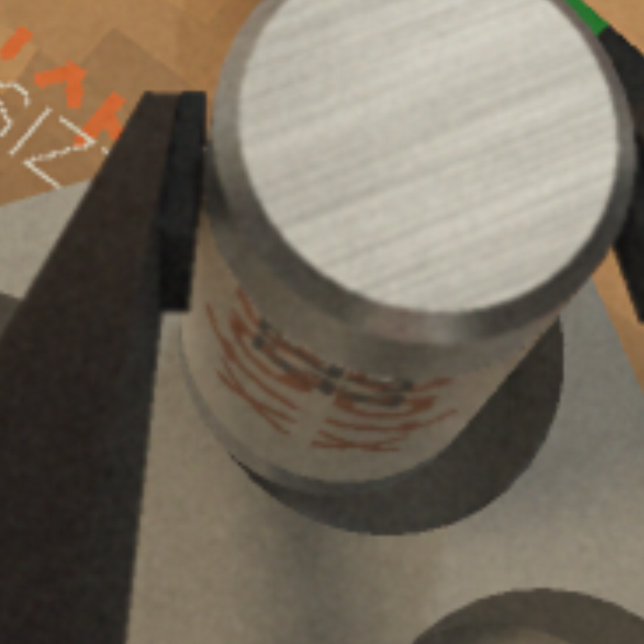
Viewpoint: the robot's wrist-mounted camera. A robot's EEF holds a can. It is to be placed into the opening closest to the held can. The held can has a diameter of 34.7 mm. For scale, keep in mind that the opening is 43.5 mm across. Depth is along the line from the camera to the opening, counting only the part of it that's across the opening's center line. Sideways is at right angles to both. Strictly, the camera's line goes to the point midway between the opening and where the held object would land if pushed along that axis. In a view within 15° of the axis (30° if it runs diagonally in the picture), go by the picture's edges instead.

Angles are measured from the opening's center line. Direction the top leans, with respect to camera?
Toward the camera.
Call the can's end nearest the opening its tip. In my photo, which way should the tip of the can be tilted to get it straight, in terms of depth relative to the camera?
Toward the camera
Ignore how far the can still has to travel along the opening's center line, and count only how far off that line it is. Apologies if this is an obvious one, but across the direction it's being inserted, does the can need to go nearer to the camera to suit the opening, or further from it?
further
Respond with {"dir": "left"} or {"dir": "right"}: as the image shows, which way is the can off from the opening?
{"dir": "left"}
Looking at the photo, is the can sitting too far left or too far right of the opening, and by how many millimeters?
Too far left, 4.7 mm
